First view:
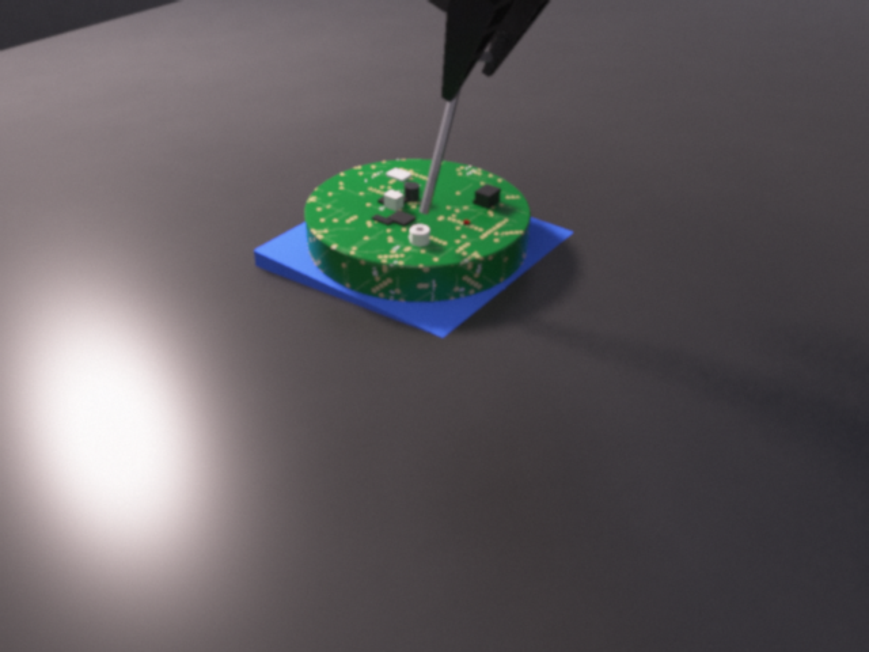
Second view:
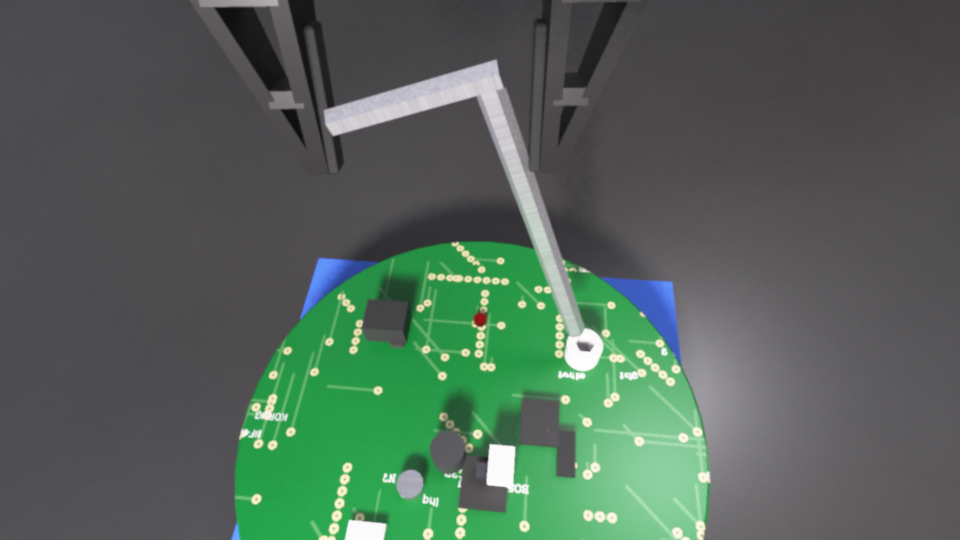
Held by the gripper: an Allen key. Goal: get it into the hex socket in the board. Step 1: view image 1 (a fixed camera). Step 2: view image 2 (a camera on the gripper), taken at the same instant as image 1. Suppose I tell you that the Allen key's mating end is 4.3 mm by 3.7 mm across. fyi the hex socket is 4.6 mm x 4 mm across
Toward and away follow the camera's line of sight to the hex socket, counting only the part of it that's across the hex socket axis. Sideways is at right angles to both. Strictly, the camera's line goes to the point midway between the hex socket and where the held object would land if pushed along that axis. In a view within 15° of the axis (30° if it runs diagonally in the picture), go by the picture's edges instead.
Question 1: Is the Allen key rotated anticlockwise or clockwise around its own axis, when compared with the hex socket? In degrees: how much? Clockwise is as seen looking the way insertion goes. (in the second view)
anticlockwise, 6 degrees

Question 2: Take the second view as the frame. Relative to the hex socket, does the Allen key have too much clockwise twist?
No.

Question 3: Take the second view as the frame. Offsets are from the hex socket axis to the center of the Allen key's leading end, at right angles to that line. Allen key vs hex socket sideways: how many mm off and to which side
2.9 mm, left

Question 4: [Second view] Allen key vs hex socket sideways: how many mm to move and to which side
2.9 mm, right
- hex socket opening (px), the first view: [420, 229]
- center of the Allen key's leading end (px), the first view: [424, 213]
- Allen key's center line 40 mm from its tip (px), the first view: [447, 122]
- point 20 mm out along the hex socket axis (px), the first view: [420, 187]
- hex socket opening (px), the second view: [585, 343]
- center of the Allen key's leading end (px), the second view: [575, 330]
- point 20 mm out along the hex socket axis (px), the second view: [598, 302]
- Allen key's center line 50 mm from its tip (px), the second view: [519, 172]
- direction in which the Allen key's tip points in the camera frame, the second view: [0.31, 0.59, 0.75]
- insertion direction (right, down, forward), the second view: [0.02, 0.54, 0.84]
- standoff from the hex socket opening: 6.7 mm
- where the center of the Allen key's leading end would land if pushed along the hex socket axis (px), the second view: [572, 343]
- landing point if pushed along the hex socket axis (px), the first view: [423, 226]
